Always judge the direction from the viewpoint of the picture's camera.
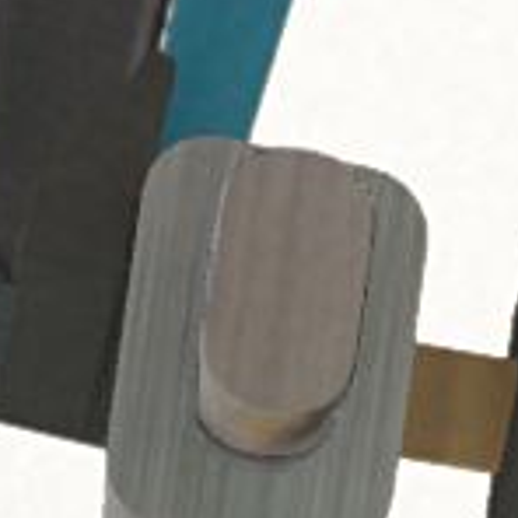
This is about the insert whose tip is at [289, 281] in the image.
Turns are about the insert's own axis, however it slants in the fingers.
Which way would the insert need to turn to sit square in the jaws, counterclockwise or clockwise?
clockwise
